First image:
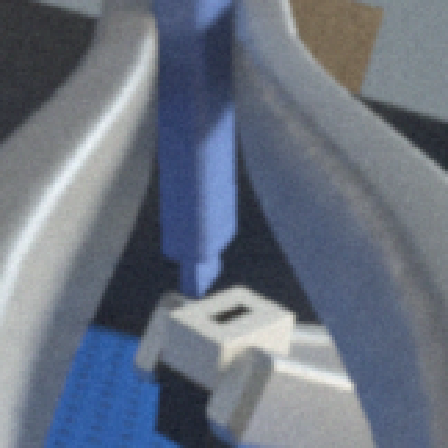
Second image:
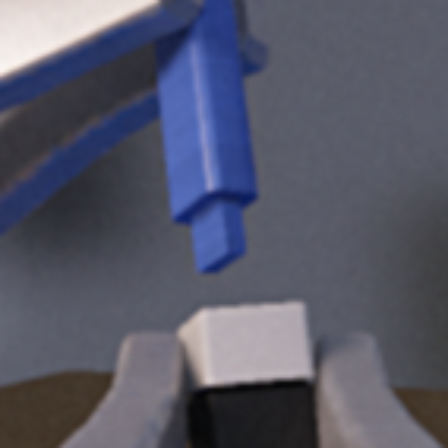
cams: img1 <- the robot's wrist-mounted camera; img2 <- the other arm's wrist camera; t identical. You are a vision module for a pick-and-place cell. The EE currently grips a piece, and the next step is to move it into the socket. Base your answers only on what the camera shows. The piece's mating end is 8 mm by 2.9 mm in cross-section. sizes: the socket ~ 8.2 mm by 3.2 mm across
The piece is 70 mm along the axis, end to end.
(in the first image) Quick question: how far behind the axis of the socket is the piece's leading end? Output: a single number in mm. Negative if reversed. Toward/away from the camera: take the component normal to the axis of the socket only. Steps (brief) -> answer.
The first image: tip at (200, 283), socket at (231, 314)
The second image: tip at (221, 263), socket at (239, 316)
Let g be the gap along the axis, d the offset away from the first image's camera, and s the offset to the right in the first image
s ≈ -5.5 mm
In the first image it looks 4.2 mm out along the axis: 0.88 g + 0.47 d + 0.01 s = 4.2
In the second image it looks -1.6 mm across the axis (right is positive): 0.79 d - 0.62 s = -1.6
Solving: g = 8.2 mm, d = -6.3 mm
Answer: -6.3
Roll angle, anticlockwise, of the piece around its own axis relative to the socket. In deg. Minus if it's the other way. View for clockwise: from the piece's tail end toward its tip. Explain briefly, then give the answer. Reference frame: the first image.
Across its tip, its midline runs from (192, 281) to (209, 285)
Matched to the socket, that would run from (194, 279) to (207, 286)
So it's rolled about 21° anticlockwise
Answer: +21
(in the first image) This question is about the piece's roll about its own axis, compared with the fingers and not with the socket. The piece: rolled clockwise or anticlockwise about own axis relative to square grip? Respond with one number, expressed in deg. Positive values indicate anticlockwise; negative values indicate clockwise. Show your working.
Across its tip, its midline runs from (192, 281) to (209, 285)
Square in the fingers, that would run from (191, 283) to (210, 282)
So it's rolled about 25° clockwise
Answer: -25
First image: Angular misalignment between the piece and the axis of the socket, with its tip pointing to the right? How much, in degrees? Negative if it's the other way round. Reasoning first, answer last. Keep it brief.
Tip at (200, 283)
30 mm back along its center line: (196, 109)
If it were straight, that would be at (223, 101)
The difference has a component of 25.4 px to the left
At about 6.85 px/mm, that's 25.4 / 6.85 = 3.7 mm
Its tail end leans asin(3.7 / 30) = 7° that way, so its tip points to the right
Answer: +7
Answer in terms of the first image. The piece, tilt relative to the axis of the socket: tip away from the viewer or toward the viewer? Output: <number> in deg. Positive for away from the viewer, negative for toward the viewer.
+7
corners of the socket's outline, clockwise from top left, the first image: (207, 317), (241, 303), (255, 311), (221, 325)
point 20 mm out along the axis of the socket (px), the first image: (246, 203)
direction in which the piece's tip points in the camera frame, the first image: [0.02, 0.92, 0.39]
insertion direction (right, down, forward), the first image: [-0.11, 0.95, 0.28]
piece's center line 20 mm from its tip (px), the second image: (205, 124)
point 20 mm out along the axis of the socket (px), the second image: (224, 158)
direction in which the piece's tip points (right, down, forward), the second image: [0.12, 0.97, -0.23]
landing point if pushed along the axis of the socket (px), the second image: (227, 325)
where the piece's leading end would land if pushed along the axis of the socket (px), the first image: (195, 328)
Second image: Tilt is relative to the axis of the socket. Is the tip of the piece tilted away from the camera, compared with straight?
No
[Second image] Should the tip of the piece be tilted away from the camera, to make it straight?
Yes
